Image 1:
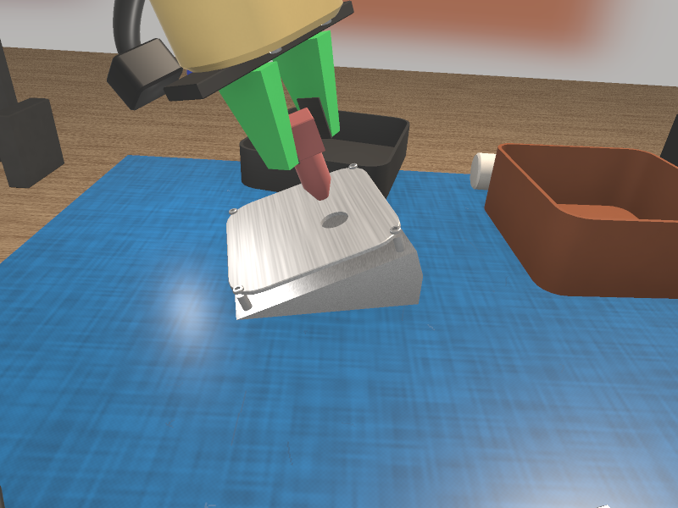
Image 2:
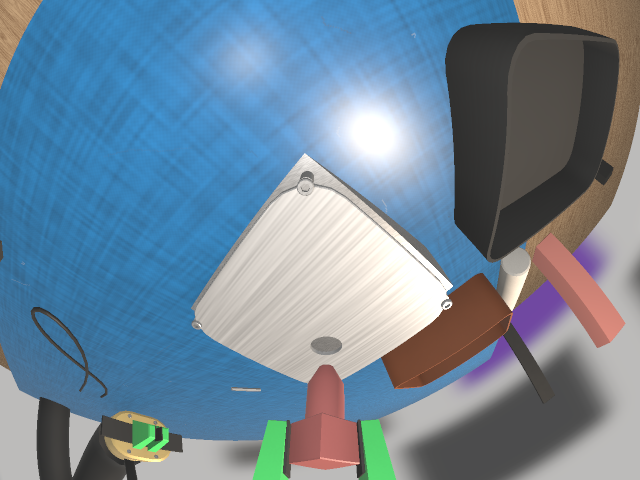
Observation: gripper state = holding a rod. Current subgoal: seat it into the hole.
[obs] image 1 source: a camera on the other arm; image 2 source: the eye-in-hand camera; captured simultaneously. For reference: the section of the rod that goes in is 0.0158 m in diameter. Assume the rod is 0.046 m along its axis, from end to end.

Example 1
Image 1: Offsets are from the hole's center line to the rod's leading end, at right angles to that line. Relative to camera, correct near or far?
Near
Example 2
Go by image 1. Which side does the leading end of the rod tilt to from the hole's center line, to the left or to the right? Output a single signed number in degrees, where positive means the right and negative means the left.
2
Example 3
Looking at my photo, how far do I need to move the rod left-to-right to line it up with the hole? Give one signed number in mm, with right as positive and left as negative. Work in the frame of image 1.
+1.7 mm
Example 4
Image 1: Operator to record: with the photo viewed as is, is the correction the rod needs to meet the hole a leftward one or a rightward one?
Rightward
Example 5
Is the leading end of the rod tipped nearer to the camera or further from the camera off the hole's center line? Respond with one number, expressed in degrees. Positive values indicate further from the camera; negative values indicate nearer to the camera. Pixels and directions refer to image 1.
1
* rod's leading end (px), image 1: [322, 196]
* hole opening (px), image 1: [334, 219]
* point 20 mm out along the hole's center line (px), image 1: [323, 188]
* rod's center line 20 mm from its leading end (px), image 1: [310, 165]
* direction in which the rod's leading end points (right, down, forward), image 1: [0.31, 0.77, 0.56]
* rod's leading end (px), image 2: [326, 368]
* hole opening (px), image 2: [326, 346]
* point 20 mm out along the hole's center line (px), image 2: [326, 379]
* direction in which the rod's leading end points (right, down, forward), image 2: [0.04, -0.47, 0.88]
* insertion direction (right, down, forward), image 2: [0.00, -0.47, 0.88]
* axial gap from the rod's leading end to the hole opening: 14.9 mm
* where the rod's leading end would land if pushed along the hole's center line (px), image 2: [325, 343]
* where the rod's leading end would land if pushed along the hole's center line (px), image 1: [330, 219]
